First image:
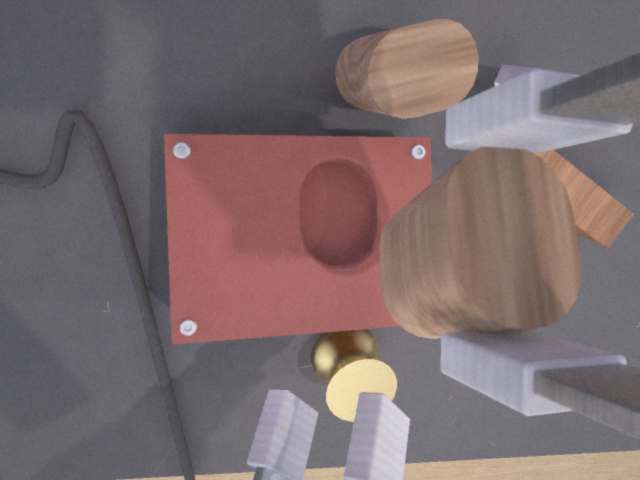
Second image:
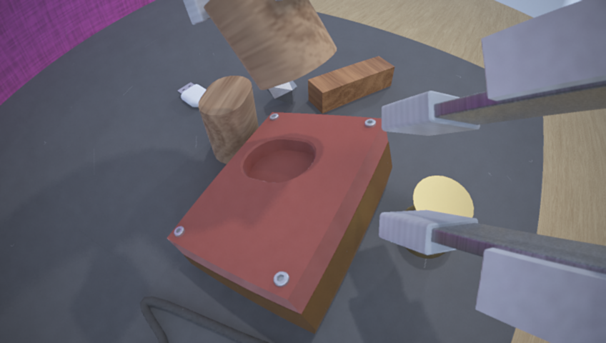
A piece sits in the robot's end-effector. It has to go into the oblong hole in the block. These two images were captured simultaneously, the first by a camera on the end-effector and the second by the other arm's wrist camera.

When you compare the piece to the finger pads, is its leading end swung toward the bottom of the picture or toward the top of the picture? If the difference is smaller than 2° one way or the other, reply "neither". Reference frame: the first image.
down
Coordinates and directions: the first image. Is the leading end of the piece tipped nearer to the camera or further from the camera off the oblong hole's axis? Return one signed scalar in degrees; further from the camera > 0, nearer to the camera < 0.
1
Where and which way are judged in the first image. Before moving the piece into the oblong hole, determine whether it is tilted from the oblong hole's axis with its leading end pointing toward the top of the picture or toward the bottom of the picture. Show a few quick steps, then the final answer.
Leading end at (427, 269)
30 mm back along its center line: (484, 245)
If it were straight, that would be at (488, 280)
The difference has a component of 34.7 px toward the top of the picture
At about 4.55 px/mm, that's 34.7 / 4.55 = 7.6 mm
Its back end leans asin(7.6 / 30) = 15° that way, so its leading end points toward the bottom of the picture
Answer: down
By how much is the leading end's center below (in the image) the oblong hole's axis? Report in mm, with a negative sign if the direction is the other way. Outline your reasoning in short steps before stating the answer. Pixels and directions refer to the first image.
Leading end at (427, 269), oblong hole at (339, 212)
Gap along the axis ≈ 39.8 mm
Pushed straight in, it lands at (379, 261)
Its miss has a component of 48.0 px toward the bottom of the picture
Scale that way ≈ 2.76 px/mm
Offset = 48.0 / 2.76 = 17.4 mm
Answer: 17.4
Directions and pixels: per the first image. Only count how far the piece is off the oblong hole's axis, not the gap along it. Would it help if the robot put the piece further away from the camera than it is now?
No
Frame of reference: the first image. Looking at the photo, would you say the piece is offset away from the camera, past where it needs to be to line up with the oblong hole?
Yes
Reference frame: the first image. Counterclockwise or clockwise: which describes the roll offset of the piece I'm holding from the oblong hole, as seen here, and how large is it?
Clockwise, 3°.
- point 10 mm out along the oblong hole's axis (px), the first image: (347, 211)
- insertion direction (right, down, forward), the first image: [-0.22, -0.01, 0.98]
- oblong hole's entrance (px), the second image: (276, 157)
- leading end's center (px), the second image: (296, 67)
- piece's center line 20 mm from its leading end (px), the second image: (270, 26)
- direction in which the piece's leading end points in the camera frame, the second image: [0.50, 0.71, 0.49]
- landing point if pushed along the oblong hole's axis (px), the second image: (322, 141)
